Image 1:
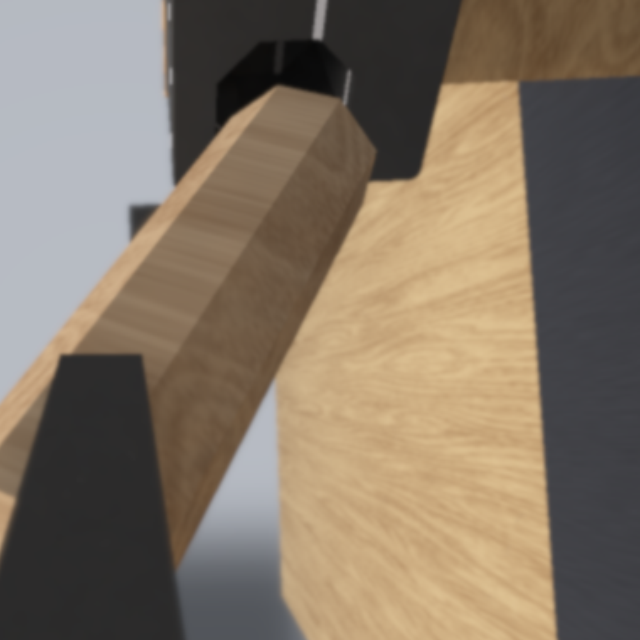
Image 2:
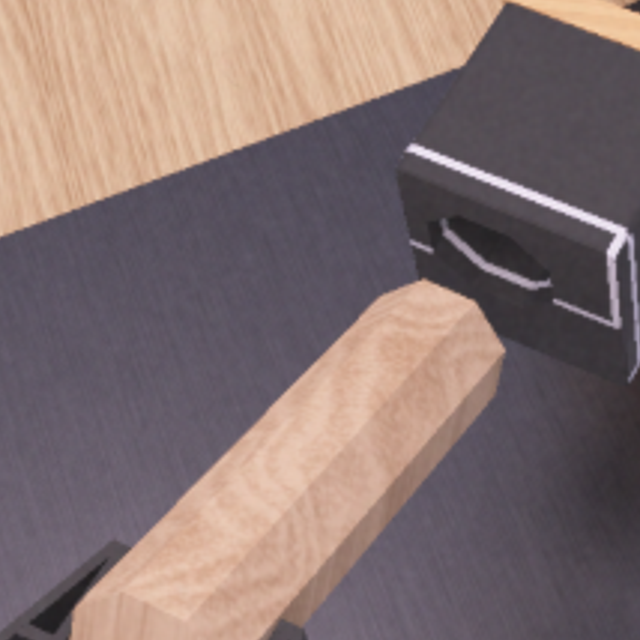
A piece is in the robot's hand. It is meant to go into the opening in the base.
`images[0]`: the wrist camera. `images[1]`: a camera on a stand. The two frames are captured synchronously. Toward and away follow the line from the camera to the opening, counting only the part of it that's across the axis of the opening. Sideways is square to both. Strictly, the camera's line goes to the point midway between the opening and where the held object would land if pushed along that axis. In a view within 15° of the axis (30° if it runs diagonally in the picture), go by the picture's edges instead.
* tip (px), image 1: [297, 160]
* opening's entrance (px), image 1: [283, 106]
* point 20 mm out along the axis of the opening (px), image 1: [295, 153]
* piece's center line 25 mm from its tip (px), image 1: [255, 225]
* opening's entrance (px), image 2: [490, 262]
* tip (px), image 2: [438, 345]
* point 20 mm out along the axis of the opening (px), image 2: [444, 336]
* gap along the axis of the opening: 22.5 mm
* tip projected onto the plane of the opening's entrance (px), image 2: [489, 261]
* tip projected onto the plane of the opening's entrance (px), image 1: [283, 107]
